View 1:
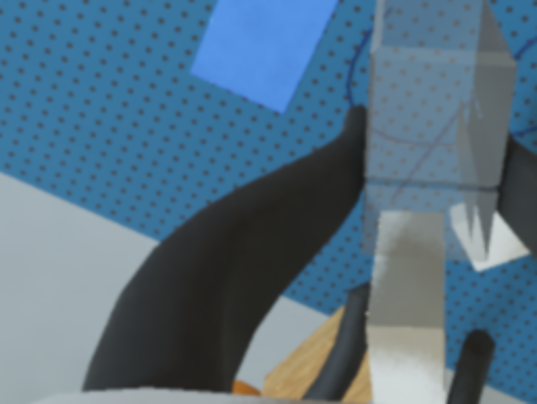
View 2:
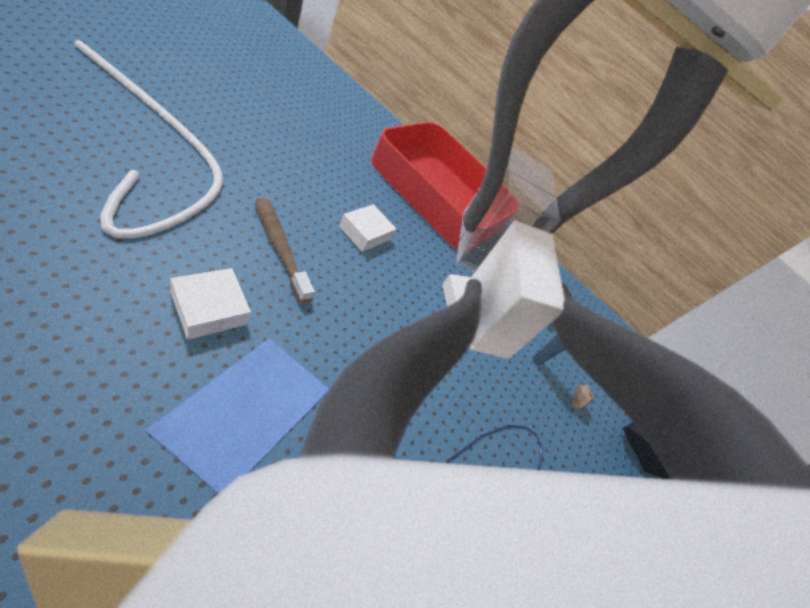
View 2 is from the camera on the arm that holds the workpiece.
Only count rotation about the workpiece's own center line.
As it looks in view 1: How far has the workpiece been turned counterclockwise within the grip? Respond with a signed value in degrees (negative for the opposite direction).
+25

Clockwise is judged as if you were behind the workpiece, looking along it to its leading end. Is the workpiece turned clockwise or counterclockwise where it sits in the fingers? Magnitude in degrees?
25° clockwise

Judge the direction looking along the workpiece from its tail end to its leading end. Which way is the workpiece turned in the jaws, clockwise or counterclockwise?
clockwise

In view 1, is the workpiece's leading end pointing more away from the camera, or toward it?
toward

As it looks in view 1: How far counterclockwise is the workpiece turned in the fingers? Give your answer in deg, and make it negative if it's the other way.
+25
